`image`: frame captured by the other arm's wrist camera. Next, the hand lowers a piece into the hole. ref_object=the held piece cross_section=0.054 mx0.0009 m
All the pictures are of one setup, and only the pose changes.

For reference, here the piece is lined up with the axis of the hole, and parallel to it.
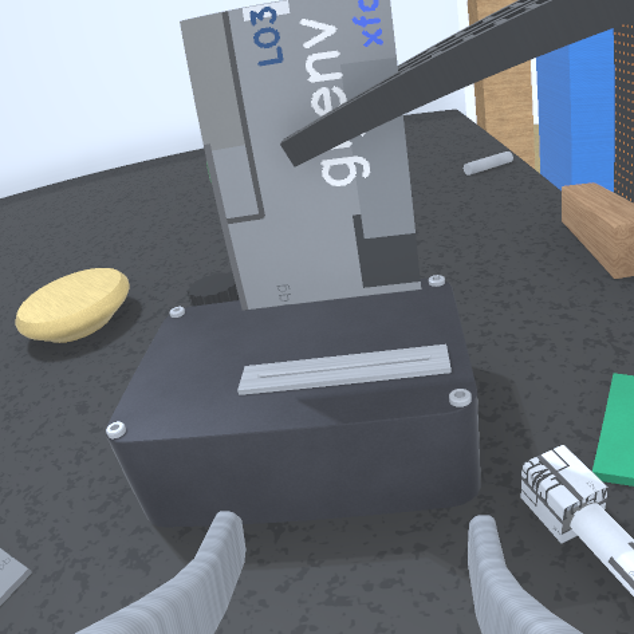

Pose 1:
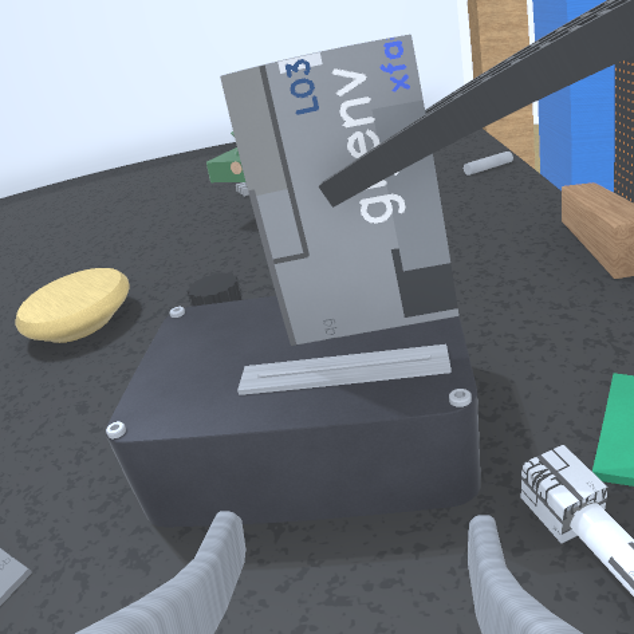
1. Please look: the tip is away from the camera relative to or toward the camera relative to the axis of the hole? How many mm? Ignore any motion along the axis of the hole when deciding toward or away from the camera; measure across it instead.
away, 4.0 mm

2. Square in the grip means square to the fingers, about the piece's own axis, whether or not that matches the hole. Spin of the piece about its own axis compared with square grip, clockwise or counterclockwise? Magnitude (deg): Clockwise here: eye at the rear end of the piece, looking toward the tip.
counterclockwise, 8 deg

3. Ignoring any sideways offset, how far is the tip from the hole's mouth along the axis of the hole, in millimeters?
8.9 mm

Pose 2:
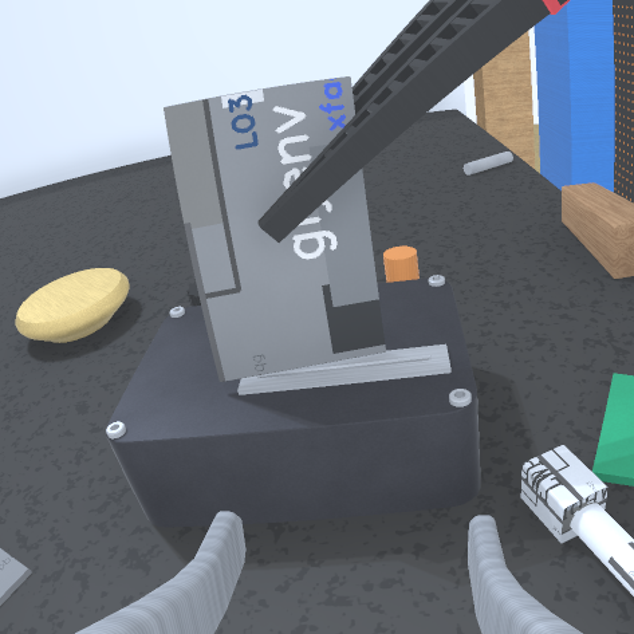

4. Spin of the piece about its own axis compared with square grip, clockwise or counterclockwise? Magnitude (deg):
clockwise, 12 deg

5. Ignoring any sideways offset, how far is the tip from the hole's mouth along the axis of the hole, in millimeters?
1.5 mm

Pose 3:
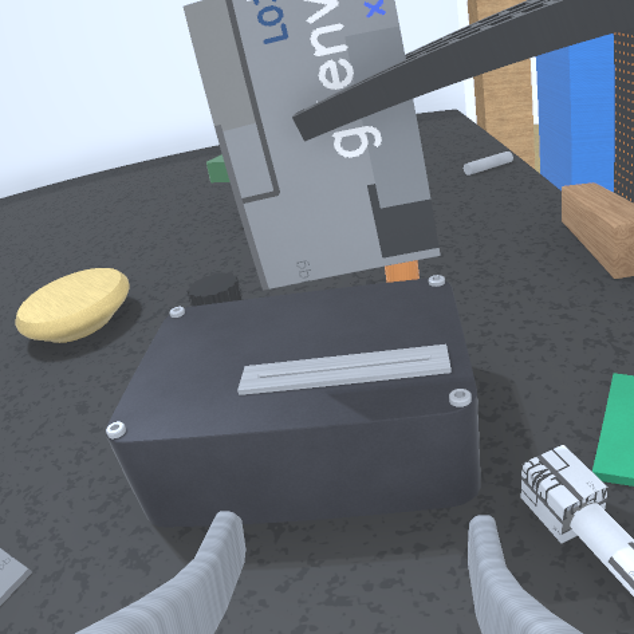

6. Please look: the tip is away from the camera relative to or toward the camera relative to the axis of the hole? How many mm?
away, 3.0 mm

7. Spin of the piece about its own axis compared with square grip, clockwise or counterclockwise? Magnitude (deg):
counterclockwise, 1 deg

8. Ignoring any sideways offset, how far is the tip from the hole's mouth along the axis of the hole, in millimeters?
30.3 mm

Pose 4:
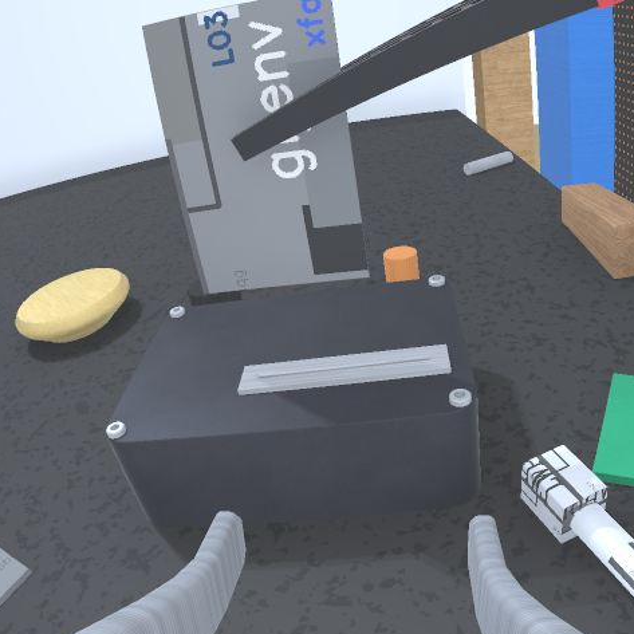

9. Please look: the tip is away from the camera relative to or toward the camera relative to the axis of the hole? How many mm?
away, 13.1 mm

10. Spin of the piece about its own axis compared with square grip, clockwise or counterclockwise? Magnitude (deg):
clockwise, 3 deg

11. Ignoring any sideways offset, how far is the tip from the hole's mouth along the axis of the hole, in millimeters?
25.7 mm

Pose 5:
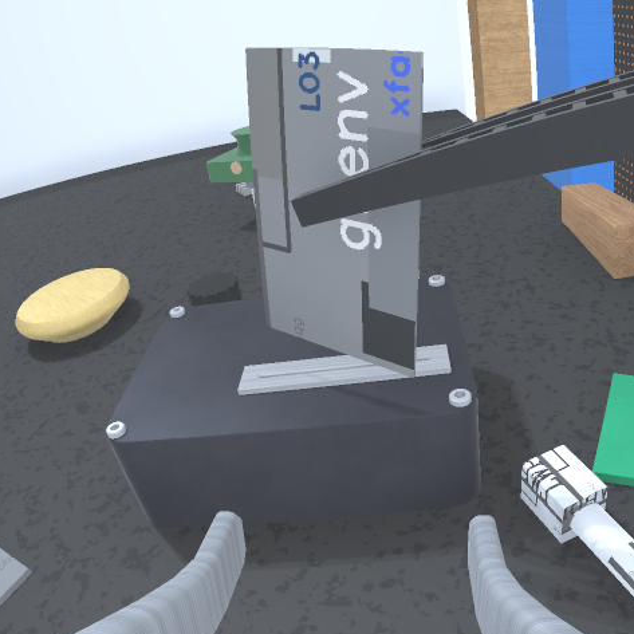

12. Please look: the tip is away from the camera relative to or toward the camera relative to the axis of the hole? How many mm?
toward, 7.2 mm

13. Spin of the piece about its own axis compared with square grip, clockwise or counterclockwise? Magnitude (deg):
clockwise, 15 deg

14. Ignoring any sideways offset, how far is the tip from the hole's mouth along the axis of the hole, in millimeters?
11.1 mm

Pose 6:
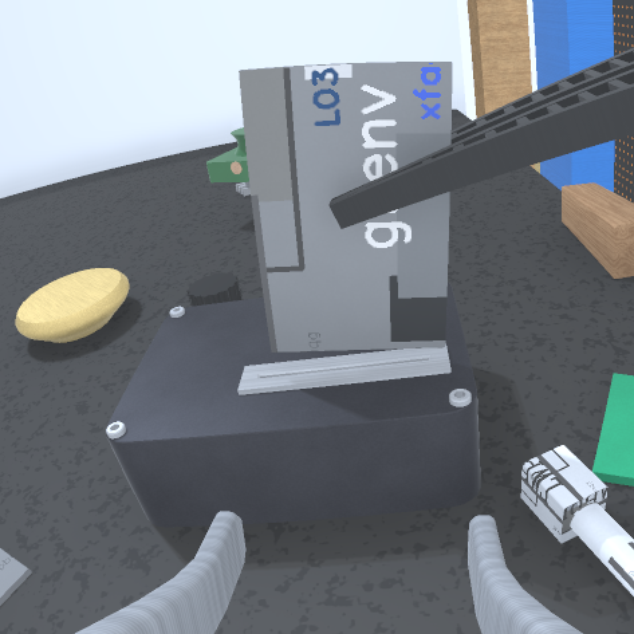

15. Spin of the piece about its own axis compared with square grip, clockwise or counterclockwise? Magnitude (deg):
0 deg

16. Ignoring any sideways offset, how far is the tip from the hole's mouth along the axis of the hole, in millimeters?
6.0 mm

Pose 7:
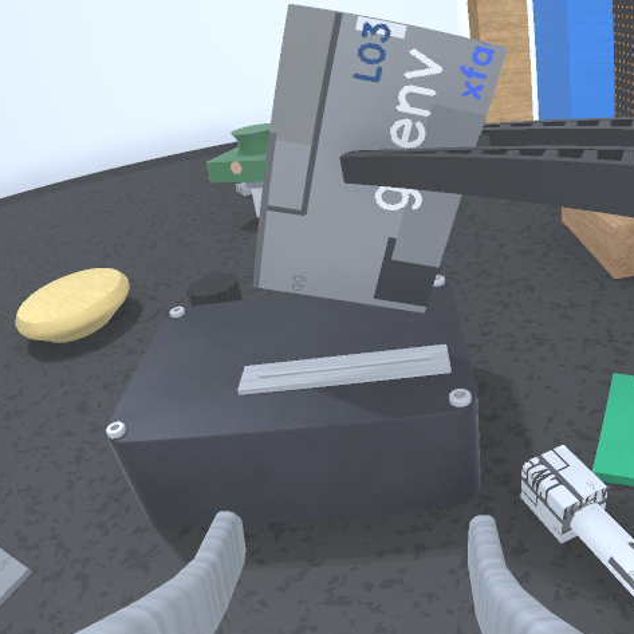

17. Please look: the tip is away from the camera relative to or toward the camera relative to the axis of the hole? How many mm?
away, 6.8 mm

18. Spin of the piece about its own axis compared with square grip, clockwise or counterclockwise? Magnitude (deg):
counterclockwise, 26 deg

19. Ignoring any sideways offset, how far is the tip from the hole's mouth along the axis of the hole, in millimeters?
20.2 mm
